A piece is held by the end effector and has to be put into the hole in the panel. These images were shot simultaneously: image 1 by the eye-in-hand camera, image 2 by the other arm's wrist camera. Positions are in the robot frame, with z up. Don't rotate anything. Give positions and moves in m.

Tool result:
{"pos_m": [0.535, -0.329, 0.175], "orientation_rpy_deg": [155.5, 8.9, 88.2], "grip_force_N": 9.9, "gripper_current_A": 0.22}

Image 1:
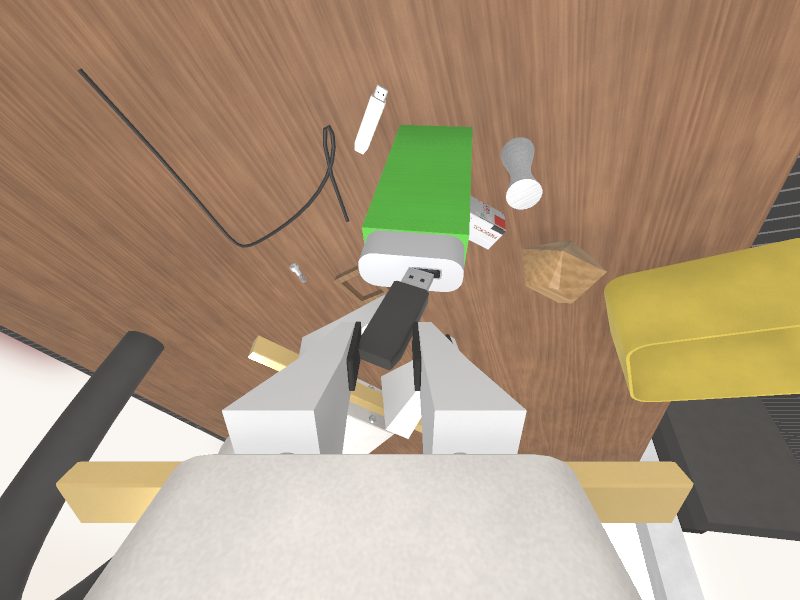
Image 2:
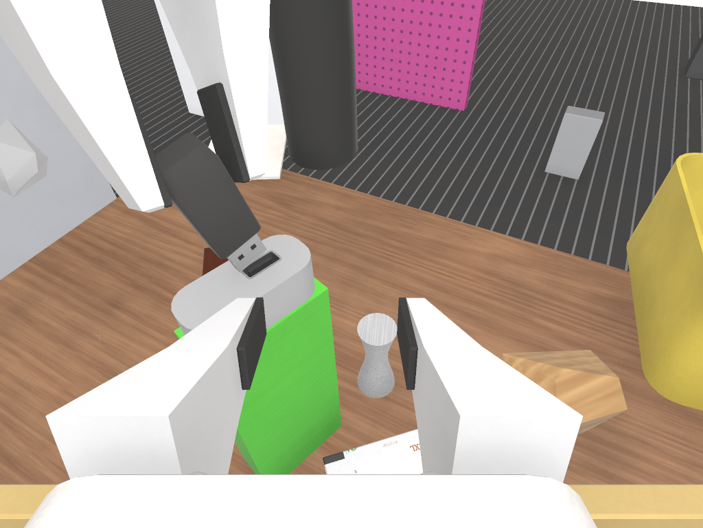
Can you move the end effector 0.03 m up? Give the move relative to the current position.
[0.000, 0.000, 0.030]
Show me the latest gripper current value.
0.22 A
